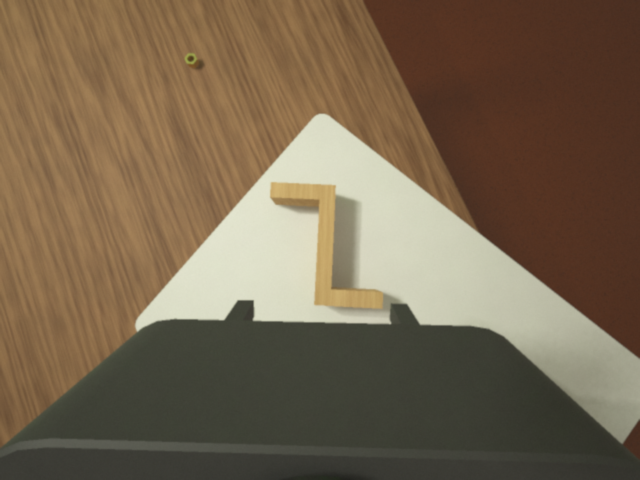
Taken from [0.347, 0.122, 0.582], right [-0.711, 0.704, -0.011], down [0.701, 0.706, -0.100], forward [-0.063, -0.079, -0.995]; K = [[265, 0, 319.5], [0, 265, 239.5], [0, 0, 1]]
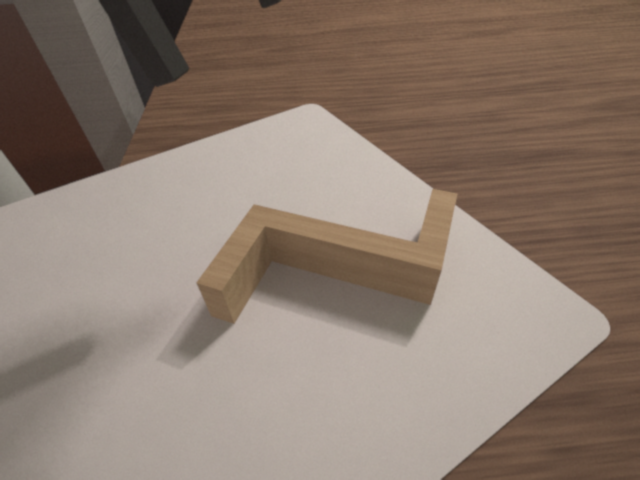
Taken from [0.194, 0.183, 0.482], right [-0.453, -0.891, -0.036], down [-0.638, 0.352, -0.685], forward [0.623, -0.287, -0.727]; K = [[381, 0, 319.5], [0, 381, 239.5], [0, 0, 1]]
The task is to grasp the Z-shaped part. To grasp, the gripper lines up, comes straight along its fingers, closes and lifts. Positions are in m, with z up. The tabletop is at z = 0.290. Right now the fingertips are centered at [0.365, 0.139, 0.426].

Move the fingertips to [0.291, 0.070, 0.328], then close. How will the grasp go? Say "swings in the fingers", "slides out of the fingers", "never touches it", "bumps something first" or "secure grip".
never touches it

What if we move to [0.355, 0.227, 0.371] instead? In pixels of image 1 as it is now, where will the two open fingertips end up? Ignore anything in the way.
[361, 370] and [464, 372]

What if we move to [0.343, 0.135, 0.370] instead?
[288, 273] and [386, 275]

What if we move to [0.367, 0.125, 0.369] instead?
[258, 284] and [356, 286]

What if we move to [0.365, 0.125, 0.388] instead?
[254, 285] and [362, 287]
